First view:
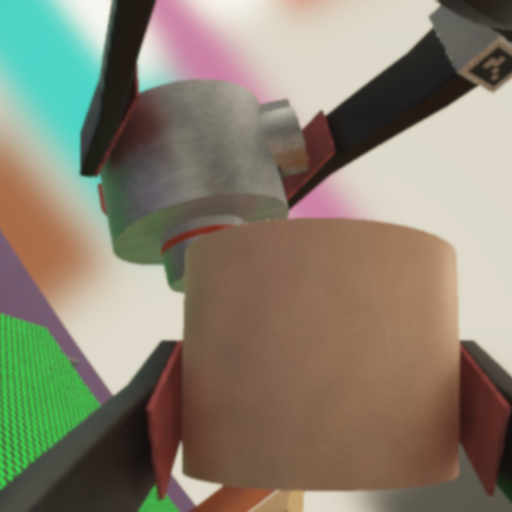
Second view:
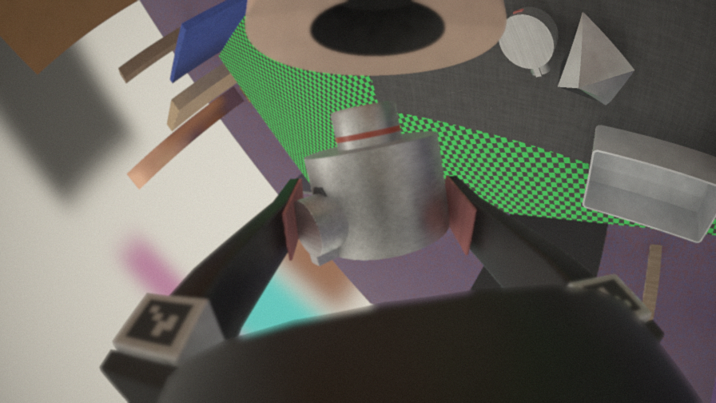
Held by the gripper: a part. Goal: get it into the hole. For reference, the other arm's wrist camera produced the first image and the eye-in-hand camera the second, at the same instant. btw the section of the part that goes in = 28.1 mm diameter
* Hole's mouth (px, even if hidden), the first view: (326, 256)
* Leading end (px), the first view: (212, 279)
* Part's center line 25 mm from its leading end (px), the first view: (196, 208)
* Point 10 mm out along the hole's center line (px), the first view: (326, 215)
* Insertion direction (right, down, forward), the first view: [-0.01, 1.00, -0.01]
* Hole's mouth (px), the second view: (377, 32)
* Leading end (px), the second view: (362, 106)
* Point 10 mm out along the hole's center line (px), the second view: (379, 69)
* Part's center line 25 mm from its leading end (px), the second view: (374, 163)
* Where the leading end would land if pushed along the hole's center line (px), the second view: (362, 95)
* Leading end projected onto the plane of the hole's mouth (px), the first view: (211, 295)
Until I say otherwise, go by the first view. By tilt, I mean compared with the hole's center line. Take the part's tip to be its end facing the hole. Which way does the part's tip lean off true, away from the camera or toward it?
Toward
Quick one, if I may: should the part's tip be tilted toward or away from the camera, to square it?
Away
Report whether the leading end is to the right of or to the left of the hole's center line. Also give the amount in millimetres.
Left, 30.3 mm
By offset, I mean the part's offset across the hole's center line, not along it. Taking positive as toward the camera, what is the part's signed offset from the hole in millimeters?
-52.2 mm
